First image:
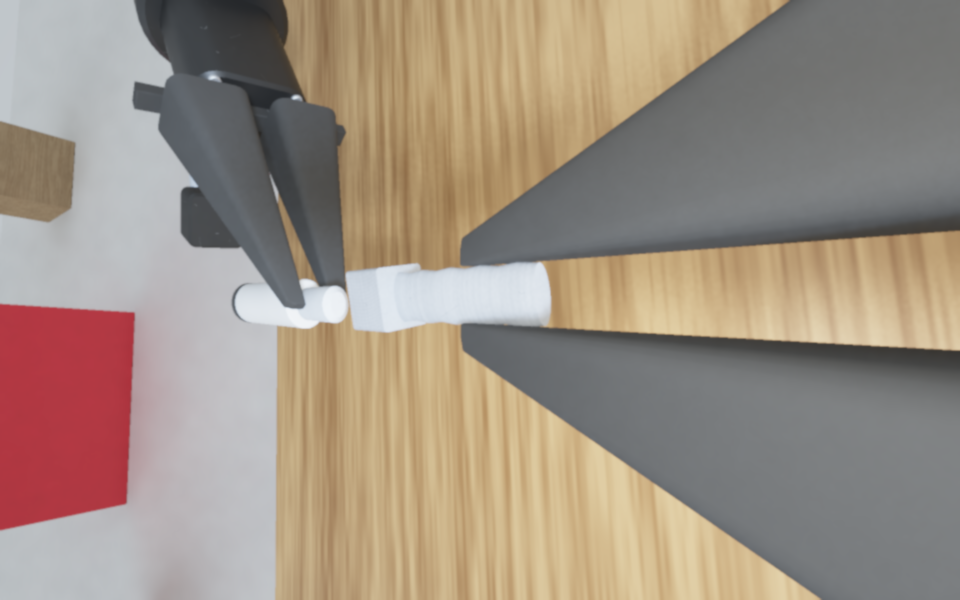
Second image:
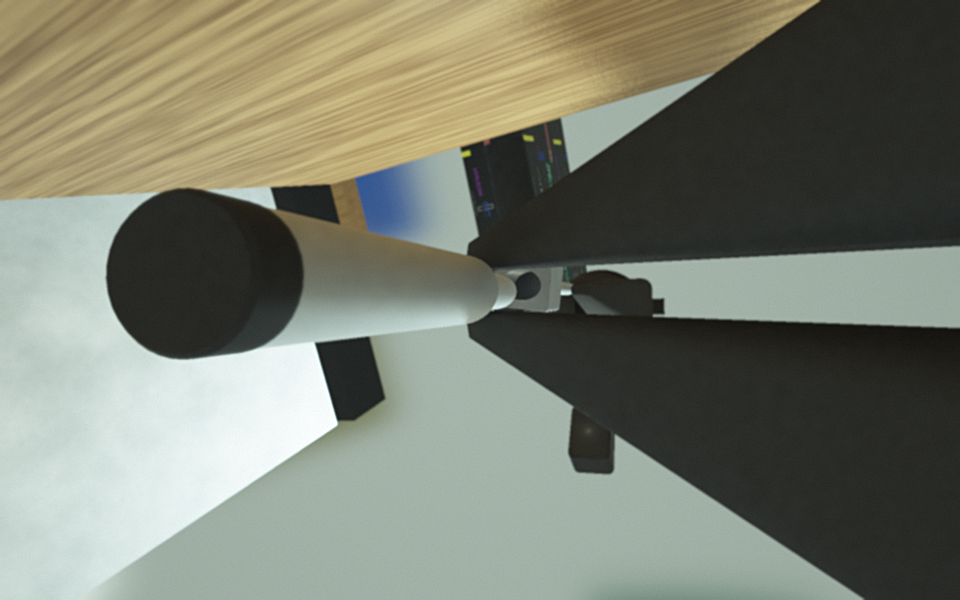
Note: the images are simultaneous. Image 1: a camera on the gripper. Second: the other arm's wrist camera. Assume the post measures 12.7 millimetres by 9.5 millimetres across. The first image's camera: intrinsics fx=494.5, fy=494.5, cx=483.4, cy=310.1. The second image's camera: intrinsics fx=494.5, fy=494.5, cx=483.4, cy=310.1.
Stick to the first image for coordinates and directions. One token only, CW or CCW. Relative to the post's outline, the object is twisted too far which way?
CCW
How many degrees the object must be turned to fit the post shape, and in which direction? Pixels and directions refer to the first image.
8° clockwise
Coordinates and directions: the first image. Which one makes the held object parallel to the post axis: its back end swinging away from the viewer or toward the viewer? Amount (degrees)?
0°
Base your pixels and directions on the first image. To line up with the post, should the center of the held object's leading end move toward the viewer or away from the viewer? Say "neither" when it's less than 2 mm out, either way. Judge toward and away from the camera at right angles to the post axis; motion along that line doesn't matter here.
toward
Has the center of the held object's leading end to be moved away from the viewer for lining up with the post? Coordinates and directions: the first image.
no
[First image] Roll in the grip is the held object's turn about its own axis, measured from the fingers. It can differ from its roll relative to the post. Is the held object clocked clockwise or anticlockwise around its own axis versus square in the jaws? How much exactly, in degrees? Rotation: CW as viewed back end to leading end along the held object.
anticlockwise, 8°
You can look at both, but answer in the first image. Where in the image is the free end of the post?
x=338, y=304
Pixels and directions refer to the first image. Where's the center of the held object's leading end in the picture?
x=370, y=297
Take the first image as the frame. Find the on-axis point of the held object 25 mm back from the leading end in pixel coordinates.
x=415, y=296
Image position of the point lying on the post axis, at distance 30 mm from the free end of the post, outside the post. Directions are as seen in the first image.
x=383, y=305
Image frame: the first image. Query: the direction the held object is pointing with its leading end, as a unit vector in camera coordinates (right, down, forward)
[-0.67, -0.01, 0.74]
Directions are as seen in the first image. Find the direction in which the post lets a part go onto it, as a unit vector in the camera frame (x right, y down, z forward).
[-0.67, -0.02, 0.74]
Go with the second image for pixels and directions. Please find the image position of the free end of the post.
x=496, y=291
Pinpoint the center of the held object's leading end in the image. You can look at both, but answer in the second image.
x=521, y=284
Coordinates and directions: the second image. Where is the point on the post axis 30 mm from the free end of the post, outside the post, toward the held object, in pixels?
x=523, y=293
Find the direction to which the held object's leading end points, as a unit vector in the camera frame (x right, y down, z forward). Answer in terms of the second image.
[-0.34, 0.03, -0.94]
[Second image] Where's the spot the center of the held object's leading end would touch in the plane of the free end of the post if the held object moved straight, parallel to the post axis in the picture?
x=504, y=282
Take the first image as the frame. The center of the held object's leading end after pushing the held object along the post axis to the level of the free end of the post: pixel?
x=344, y=297
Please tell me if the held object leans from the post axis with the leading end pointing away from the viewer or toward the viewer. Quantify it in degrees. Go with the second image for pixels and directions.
0°
